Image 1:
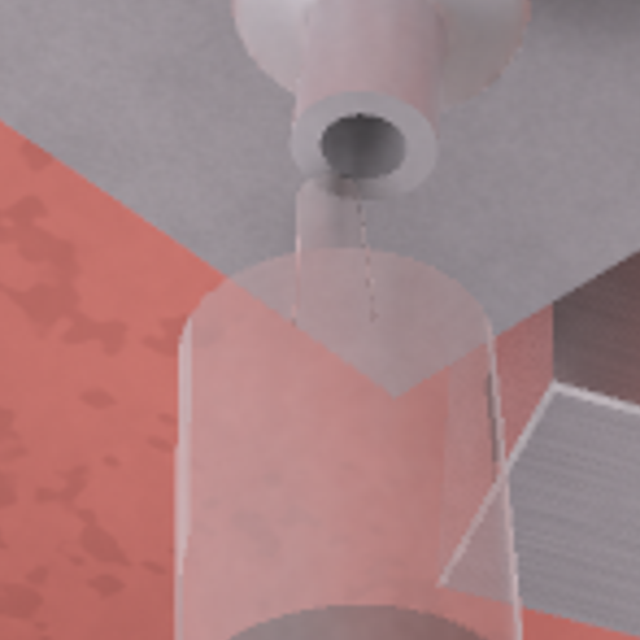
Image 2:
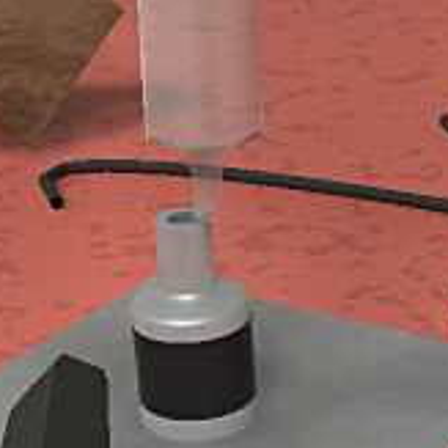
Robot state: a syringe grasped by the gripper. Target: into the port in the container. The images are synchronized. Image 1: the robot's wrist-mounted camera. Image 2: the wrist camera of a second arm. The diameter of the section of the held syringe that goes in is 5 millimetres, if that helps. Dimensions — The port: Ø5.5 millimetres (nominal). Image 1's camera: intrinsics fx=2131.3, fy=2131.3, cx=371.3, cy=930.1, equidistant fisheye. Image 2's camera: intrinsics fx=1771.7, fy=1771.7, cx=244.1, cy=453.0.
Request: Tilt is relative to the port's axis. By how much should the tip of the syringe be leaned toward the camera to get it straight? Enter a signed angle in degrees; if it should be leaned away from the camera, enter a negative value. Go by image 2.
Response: -7°

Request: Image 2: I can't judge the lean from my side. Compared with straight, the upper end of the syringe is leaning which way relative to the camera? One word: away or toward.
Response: away

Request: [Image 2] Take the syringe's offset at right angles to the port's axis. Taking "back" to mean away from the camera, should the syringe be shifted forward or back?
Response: back

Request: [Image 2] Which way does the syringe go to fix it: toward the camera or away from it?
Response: Away from the camera, 2 mm.

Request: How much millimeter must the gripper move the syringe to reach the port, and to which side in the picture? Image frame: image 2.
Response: 4 mm to the left

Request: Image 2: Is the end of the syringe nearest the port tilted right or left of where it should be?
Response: left
